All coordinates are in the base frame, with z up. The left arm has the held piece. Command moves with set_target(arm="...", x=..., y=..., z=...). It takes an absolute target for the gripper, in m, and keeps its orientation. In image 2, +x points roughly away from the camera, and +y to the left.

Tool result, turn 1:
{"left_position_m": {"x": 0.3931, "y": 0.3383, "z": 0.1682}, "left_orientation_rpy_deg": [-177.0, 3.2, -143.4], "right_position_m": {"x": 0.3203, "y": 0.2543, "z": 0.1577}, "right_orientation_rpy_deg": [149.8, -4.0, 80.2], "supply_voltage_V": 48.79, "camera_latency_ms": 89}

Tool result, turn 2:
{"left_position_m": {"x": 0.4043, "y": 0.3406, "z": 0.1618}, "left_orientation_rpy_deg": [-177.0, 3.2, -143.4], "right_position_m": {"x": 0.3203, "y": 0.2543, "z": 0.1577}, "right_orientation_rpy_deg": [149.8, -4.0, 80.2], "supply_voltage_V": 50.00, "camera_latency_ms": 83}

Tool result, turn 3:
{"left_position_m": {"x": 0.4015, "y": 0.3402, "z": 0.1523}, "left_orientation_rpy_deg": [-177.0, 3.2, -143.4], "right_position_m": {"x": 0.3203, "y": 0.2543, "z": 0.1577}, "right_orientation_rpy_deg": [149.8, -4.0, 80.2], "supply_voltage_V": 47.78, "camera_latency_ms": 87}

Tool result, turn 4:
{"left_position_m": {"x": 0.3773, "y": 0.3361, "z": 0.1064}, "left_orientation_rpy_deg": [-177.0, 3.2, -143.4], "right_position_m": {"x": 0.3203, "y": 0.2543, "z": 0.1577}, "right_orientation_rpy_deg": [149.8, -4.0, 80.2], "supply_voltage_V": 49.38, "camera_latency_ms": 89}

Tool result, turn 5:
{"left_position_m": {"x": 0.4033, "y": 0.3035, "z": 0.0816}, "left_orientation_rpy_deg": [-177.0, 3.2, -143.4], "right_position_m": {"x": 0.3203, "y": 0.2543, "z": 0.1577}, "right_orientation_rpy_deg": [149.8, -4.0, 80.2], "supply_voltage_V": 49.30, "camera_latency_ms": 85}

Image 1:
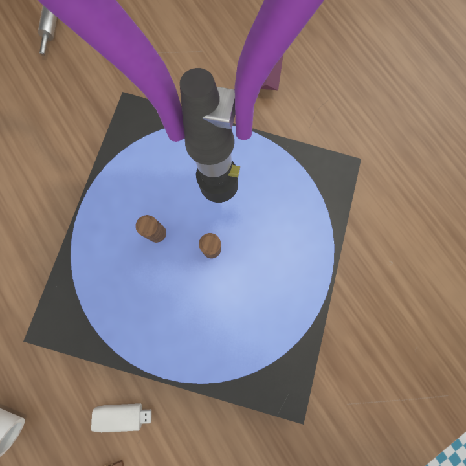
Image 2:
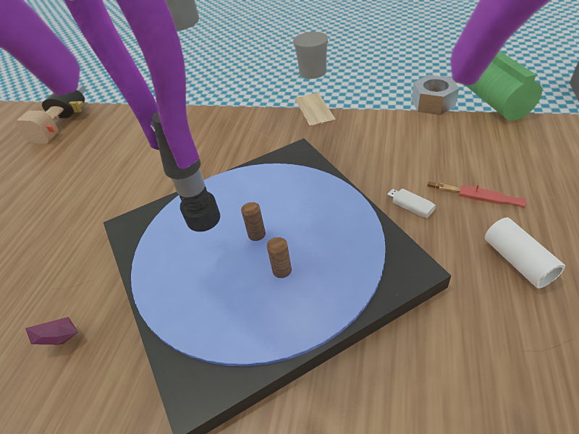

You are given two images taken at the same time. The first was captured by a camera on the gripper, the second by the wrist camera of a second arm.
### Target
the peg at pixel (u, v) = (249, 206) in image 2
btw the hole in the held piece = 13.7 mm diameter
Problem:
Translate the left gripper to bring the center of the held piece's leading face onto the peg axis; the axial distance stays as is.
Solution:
set_target(arm="left", x=0.4176, y=0.2747, z=0.0816)
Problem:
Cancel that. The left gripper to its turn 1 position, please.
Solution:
set_target(arm="left", x=0.3931, y=0.3383, z=0.1682)
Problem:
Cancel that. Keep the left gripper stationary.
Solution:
set_target(arm="left", x=0.4033, y=0.3035, z=0.0816)
